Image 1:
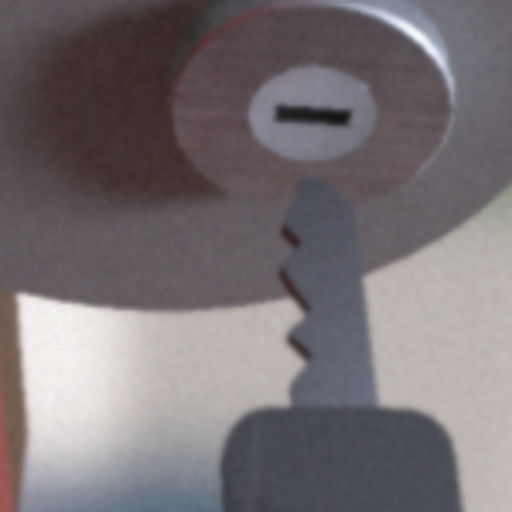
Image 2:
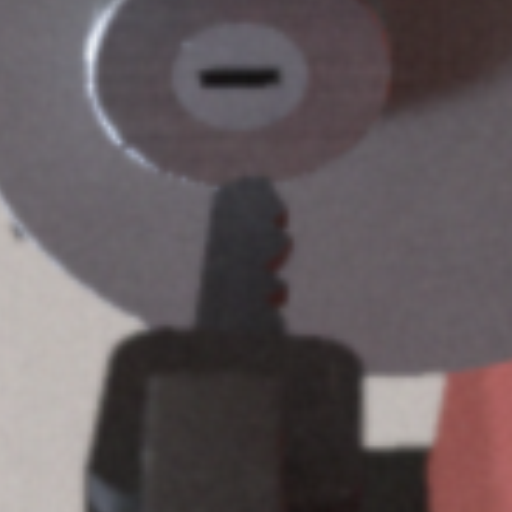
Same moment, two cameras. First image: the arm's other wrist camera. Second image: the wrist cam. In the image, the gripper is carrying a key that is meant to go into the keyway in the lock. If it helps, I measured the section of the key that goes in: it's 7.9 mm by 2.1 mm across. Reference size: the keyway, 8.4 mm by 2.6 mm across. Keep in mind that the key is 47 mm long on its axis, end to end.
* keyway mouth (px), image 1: x=312, y=115
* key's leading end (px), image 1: x=309, y=184
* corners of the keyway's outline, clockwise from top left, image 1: x=275, y=103, x=352, y=109, x=349, y=127, x=273, y=121
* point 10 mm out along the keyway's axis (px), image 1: x=317, y=176
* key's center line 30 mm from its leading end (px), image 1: x=339, y=456
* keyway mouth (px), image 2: x=239, y=77
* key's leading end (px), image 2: x=256, y=185
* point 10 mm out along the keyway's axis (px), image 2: x=241, y=138
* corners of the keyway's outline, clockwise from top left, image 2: x=198, y=68, x=280, y=66, x=280, y=86, x=199, y=88
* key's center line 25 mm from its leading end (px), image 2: x=239, y=339
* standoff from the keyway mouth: 14.1 mm
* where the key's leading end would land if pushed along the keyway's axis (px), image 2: x=252, y=97
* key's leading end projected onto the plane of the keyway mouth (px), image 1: x=304, y=97
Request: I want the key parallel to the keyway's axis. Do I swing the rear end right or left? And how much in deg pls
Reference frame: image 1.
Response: left, 2°
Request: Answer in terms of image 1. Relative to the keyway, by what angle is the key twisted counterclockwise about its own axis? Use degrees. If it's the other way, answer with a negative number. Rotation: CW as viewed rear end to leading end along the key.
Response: -3
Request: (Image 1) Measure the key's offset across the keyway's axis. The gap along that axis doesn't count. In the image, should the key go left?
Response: No
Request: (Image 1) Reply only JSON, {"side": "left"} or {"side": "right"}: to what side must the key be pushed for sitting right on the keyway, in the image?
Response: {"side": "right"}
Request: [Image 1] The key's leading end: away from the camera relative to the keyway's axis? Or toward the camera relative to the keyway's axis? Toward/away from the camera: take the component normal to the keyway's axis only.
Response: toward
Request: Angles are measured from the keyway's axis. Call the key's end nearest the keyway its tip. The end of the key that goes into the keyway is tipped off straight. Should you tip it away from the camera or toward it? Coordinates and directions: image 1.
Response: away
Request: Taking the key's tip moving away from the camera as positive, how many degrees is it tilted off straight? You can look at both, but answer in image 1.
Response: -10°
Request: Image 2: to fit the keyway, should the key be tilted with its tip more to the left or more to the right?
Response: left
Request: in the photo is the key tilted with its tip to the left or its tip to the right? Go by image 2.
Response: right
